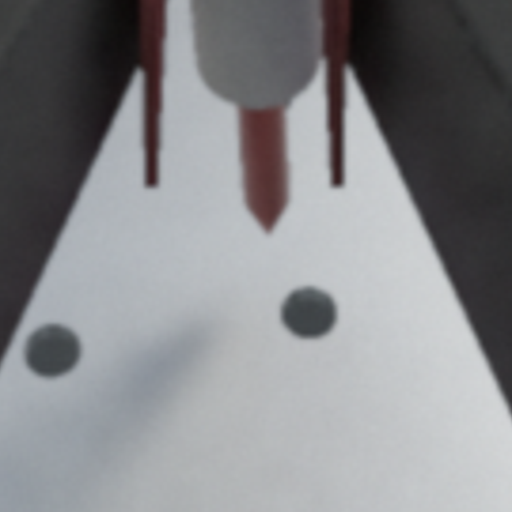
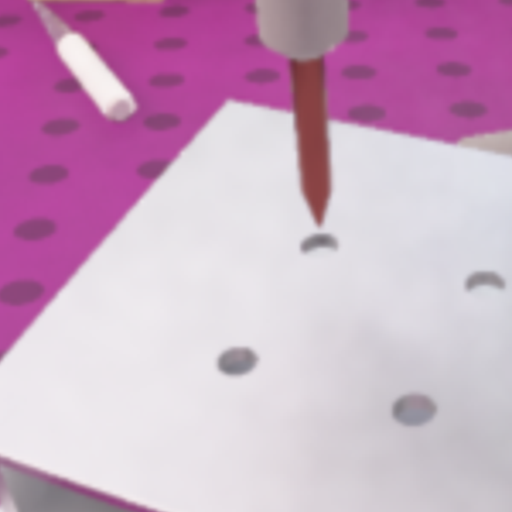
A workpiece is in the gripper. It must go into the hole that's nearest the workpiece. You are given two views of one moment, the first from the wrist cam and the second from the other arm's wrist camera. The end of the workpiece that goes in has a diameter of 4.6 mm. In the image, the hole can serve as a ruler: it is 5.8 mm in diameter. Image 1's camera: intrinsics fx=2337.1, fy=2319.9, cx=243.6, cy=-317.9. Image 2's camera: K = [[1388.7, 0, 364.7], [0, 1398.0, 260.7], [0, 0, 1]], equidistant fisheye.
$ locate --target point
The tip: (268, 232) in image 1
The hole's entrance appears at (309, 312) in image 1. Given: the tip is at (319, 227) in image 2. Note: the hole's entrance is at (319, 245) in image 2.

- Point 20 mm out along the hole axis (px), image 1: (313, 212)
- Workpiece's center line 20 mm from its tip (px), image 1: (262, 124)
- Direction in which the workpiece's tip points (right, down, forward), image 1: [0.04, 0.67, 0.74]
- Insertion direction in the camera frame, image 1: [0.00, 0.67, 0.74]
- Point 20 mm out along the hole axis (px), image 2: (306, 131)
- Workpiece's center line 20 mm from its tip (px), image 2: (310, 108)
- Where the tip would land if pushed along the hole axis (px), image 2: (324, 272)
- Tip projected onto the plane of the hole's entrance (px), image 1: (267, 271)
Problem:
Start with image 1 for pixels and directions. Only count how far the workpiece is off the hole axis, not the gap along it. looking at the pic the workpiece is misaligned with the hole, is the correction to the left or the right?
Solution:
to the right
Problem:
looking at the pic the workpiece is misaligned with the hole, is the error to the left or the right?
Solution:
to the left
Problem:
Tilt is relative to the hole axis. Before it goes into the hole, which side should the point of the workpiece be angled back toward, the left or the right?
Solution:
It should be angled back toward the left.
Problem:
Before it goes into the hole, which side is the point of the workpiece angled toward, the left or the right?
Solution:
It's angled toward the right.
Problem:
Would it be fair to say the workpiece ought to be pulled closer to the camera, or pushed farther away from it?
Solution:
pulled
